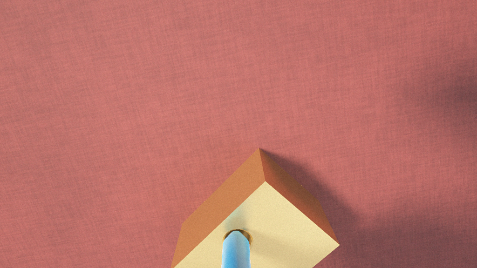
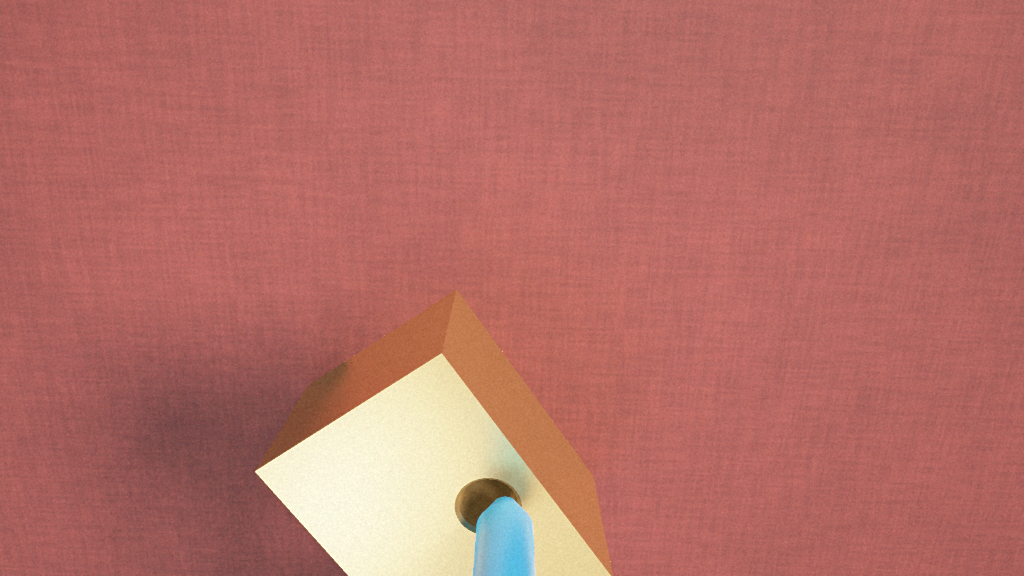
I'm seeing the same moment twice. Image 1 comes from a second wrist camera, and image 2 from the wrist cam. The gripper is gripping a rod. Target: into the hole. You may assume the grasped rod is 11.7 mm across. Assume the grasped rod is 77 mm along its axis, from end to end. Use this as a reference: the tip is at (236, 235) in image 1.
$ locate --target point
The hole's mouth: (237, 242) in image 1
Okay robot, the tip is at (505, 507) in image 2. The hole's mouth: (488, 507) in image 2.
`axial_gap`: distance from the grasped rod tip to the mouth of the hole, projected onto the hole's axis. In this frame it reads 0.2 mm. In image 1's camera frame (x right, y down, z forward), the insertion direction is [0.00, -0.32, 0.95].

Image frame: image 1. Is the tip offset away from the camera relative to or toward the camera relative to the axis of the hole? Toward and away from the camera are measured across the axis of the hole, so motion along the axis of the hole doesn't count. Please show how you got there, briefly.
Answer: Image 1: tip at (236, 235), hole at (237, 242)
Image 2: tip at (505, 507), hole at (488, 507)
Let g be the gap along the axis, d the offset away from image 1's camera, and s the offset to the right in image 1
s ≈ -0.8 mm
In image 1 it looks -2.8 mm out along the axis: 0.59 g + 0.8 d = -2.8
In image 2 it looks 3.6 mm across the axis (right is positive): -0.99 d - 0.17 s = 3.6
Solving: g = 0.0 mm, d = -3.5 mm
=> toward

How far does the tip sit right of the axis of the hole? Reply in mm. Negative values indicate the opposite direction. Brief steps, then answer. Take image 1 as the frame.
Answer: Tip at (236, 235), hole at (237, 242)
Gap along the axis ≈ 0.2 mm
Pushed straight in, it lands at (236, 235)
Its miss has a component of 1.7 px left
Scale that way ≈ 2.16 px/mm
Offset = 1.7 / 2.16 = 0.8 mm
=> -0.8

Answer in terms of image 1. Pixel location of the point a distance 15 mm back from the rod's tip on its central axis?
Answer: (236, 257)

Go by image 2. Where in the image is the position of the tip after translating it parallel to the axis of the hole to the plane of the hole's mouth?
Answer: (505, 507)
